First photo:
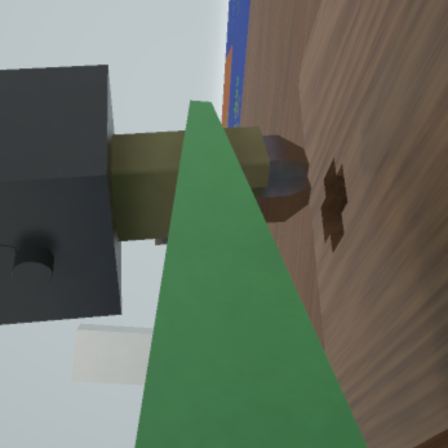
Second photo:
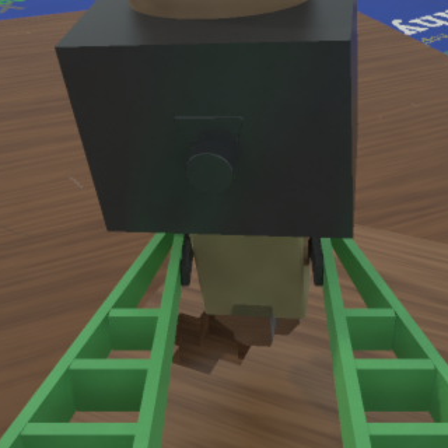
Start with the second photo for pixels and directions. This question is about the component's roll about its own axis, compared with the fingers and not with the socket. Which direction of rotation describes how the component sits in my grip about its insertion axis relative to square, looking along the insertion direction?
Clockwise
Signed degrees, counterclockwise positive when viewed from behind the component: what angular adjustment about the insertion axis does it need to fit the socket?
-13
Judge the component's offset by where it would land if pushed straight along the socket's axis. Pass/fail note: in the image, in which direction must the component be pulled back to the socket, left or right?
Left
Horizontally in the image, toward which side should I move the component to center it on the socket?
The left.
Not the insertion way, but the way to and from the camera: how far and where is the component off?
6.7 mm too close to the camera
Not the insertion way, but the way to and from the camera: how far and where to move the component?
6.7 mm farther from the camera
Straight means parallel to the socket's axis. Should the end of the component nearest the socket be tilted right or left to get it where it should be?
left
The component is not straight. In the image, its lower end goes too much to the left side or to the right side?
right
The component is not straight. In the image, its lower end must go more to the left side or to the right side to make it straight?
left
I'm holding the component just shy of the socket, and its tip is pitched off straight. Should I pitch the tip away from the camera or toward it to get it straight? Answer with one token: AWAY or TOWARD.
TOWARD
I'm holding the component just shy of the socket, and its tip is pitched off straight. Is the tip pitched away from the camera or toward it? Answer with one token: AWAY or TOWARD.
AWAY
